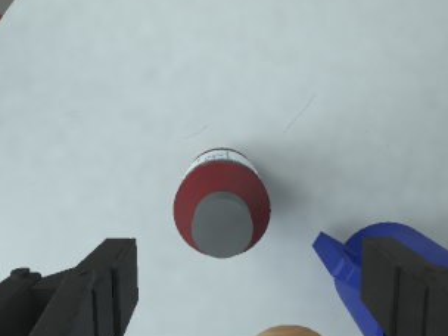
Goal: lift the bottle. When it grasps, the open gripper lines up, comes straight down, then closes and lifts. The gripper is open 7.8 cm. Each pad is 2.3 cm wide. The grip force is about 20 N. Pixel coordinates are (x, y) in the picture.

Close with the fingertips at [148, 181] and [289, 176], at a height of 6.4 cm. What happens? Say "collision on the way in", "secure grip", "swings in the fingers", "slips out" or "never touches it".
secure grip
